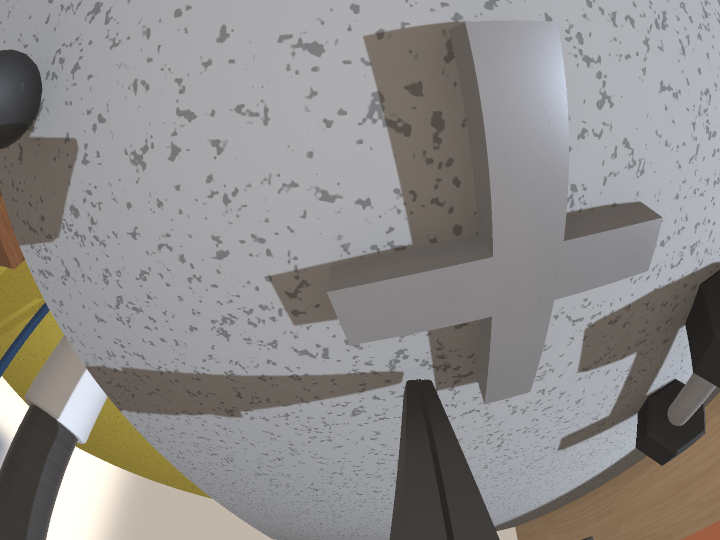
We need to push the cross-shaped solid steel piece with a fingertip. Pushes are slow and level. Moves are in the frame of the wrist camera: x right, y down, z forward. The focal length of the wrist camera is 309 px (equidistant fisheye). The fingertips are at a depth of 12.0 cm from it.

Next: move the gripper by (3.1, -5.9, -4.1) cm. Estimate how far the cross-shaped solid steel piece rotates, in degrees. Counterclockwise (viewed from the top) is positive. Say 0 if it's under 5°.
0

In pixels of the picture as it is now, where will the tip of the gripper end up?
(545, 231)

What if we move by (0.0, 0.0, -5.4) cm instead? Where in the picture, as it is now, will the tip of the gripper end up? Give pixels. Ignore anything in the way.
(452, 456)
